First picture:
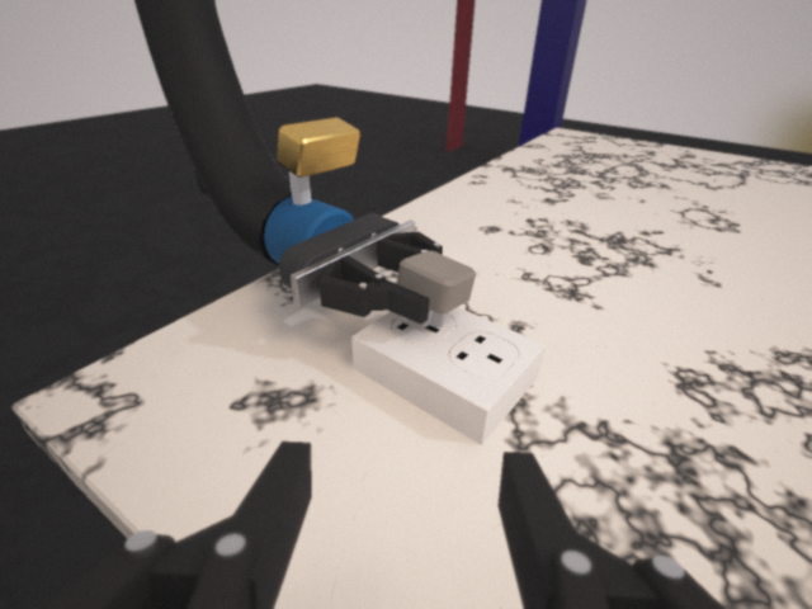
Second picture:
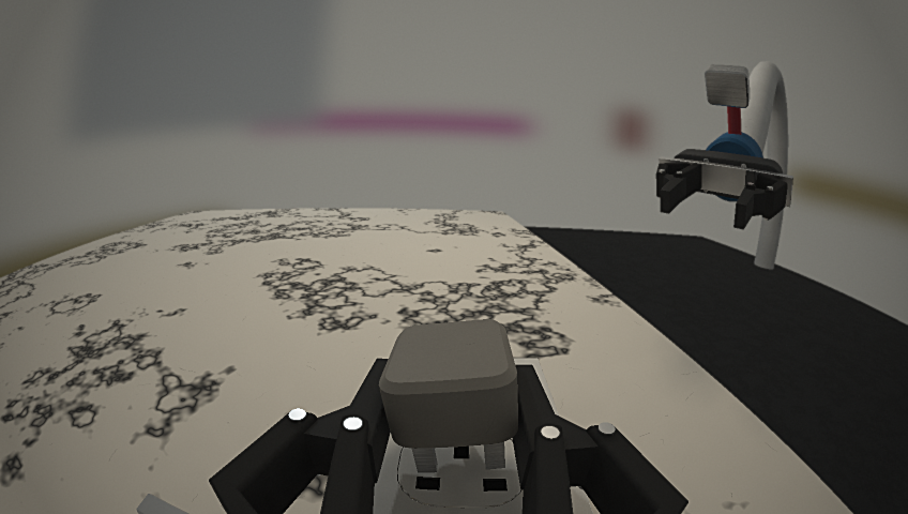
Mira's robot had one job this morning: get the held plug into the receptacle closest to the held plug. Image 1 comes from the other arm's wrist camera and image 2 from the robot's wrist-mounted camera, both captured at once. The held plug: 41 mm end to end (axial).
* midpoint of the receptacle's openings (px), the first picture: (423, 324)
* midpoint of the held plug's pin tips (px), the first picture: (427, 320)
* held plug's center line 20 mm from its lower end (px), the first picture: (433, 294)
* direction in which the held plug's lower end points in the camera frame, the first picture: [-0.15, 0.87, 0.47]
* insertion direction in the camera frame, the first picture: [-0.02, 0.84, 0.55]
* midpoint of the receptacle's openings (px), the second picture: (461, 464)
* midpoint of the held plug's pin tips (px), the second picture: (461, 449)
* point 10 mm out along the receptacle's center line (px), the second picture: (463, 445)
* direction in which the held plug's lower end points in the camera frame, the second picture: [0.11, 0.97, 0.21]
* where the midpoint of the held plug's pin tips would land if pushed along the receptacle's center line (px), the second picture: (461, 458)
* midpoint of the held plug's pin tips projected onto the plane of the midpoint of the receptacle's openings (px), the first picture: (427, 326)
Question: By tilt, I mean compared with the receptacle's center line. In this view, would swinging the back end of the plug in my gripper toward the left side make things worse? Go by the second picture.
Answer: Yes
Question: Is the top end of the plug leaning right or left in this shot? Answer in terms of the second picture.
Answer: Left.
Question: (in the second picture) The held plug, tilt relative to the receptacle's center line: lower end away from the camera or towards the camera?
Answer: towards
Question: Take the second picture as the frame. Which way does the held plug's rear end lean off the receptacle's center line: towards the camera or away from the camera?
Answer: away
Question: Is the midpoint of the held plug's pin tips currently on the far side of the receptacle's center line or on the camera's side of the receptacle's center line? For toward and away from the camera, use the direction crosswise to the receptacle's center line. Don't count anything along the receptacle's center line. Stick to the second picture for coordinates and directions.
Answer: far side
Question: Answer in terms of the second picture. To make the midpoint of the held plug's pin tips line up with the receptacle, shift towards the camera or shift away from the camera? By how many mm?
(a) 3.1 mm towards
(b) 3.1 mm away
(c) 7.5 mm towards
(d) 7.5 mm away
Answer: a
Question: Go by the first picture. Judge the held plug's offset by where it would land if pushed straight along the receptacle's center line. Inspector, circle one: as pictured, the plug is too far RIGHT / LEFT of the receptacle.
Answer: Right
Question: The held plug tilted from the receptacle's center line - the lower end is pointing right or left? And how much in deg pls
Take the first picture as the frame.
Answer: 7.0° left
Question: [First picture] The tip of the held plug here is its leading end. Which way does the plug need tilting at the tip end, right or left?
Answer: Right
